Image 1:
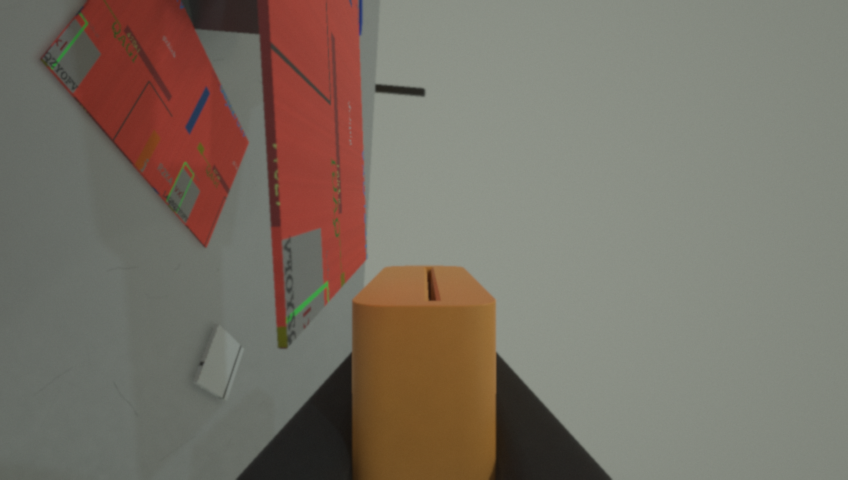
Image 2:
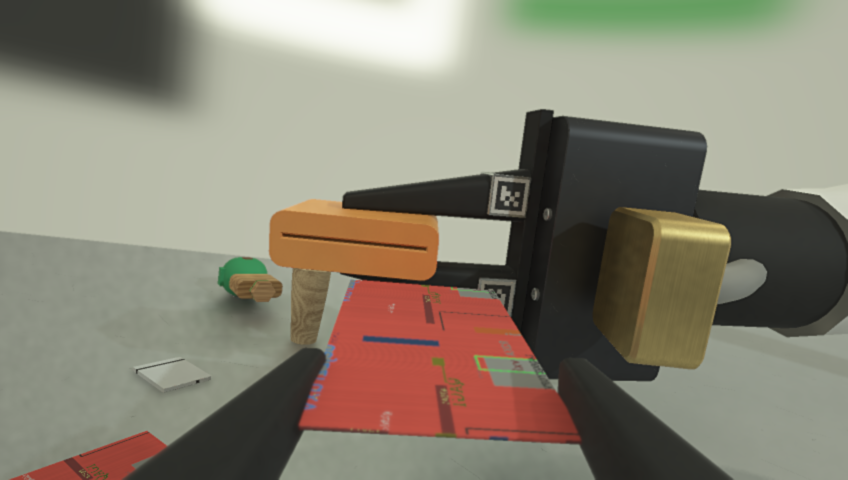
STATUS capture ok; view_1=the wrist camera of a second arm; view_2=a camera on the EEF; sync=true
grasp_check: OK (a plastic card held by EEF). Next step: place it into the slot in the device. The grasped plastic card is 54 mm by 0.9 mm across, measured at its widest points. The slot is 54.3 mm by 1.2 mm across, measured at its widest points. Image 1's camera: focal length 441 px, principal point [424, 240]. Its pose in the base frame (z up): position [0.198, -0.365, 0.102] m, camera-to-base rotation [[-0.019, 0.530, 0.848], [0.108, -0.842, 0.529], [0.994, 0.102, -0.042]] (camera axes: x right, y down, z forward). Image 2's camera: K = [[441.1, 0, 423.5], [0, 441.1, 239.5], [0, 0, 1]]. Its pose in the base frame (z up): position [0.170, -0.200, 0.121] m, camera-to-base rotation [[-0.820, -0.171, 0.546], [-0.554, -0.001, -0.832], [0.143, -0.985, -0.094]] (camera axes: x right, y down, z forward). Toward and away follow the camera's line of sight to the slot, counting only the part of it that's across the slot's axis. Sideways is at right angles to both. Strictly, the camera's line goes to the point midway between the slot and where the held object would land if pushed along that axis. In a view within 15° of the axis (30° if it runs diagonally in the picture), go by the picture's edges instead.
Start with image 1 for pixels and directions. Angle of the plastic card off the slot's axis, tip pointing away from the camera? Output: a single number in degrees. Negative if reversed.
4
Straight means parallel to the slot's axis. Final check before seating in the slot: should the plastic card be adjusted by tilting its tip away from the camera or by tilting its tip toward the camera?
It should be adjusted by tilting its tip 4° toward the camera.
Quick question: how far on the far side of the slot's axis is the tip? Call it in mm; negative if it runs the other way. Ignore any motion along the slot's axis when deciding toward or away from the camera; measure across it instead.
-26
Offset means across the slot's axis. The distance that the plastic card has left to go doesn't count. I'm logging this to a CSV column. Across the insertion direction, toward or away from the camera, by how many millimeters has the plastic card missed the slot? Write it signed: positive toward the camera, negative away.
26
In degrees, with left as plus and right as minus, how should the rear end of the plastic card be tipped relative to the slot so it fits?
-2°
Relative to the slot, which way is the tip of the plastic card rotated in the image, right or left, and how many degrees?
Right, 2 degrees
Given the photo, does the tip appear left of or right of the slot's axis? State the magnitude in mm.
left, 15 mm
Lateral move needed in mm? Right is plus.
15 mm
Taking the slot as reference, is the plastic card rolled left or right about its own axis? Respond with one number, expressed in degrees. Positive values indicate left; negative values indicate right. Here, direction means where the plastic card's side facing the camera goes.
0
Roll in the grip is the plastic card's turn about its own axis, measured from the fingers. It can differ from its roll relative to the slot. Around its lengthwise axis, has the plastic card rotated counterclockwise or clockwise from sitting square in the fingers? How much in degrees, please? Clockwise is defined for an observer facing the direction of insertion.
clockwise, 5 degrees
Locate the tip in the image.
[341, 286]
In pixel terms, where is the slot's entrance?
[430, 278]
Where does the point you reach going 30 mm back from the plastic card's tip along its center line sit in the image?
[332, 77]
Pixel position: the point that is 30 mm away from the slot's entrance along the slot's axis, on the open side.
[430, 135]
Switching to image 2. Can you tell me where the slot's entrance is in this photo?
[353, 242]
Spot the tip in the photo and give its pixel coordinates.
[422, 286]
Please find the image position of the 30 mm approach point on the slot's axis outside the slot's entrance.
[337, 261]
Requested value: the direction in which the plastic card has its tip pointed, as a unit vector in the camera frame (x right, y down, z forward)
[-0.05, -0.22, 0.97]
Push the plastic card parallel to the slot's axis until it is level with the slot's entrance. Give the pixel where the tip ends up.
[423, 284]
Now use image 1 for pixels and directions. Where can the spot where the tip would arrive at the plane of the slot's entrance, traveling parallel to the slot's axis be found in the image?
[341, 300]
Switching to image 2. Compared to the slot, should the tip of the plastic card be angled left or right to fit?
Right.
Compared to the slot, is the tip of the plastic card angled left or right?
Left.
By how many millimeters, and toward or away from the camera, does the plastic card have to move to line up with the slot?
6 mm toward the camera.
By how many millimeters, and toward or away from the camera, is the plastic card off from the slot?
6 mm away from the camera.
